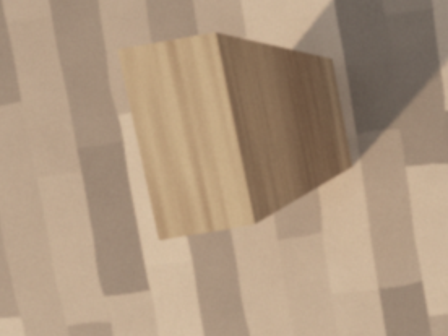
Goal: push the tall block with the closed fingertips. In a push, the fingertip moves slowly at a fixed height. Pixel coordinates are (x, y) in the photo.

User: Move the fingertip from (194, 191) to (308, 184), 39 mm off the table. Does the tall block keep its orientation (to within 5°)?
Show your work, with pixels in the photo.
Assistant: In the photo, it goes mostly right.
The center of mass is at (268, 125). Projected to the push's height, it's at (287, 122).
The push's line passes below the center of mass.
Pushing right, below the center of mass, turns it counterclockwise.
Answer: No
